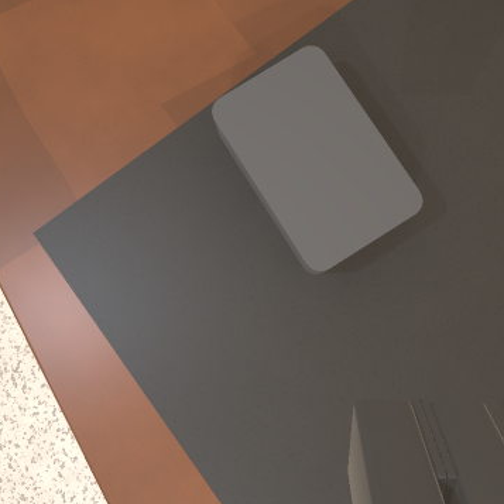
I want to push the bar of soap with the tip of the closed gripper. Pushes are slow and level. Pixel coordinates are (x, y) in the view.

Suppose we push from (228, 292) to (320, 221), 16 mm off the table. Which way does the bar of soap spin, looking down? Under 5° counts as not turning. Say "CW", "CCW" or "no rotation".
CCW
